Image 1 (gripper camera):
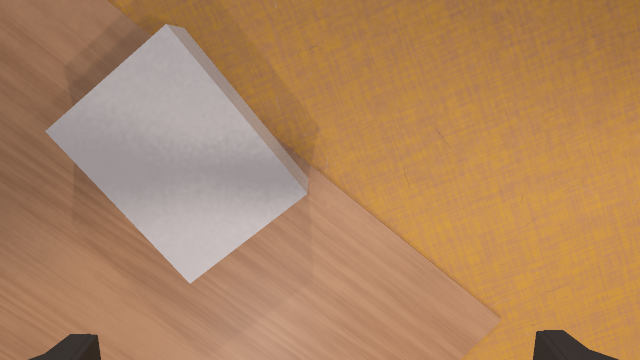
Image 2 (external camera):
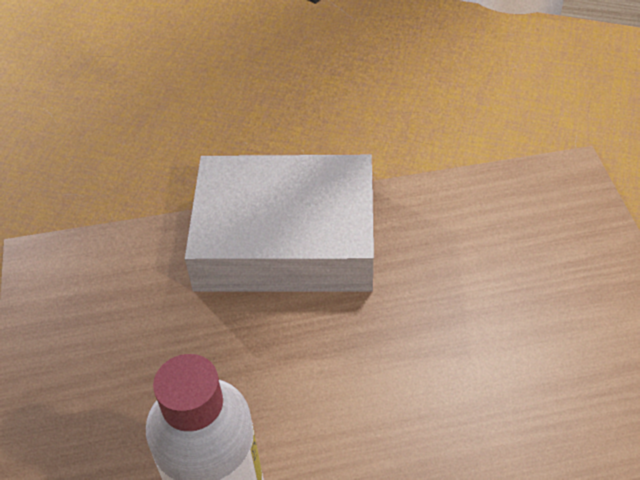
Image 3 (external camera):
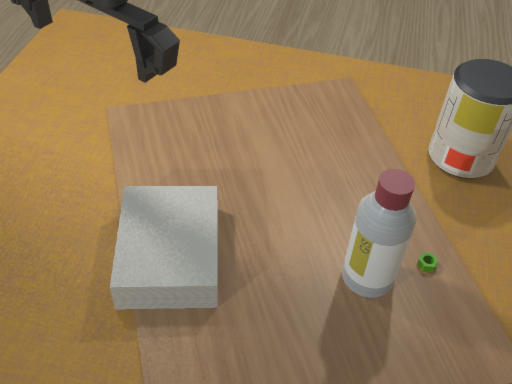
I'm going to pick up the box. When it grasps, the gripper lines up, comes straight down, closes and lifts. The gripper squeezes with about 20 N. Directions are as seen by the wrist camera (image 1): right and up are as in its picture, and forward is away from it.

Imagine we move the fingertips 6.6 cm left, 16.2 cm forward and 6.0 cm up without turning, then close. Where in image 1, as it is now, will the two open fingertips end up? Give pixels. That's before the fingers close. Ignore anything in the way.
(116, 153) and (297, 153)

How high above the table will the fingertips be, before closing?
1.5 cm

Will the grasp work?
No.

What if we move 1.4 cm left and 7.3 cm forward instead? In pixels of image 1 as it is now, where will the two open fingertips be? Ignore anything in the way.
(151, 289) and (415, 287)
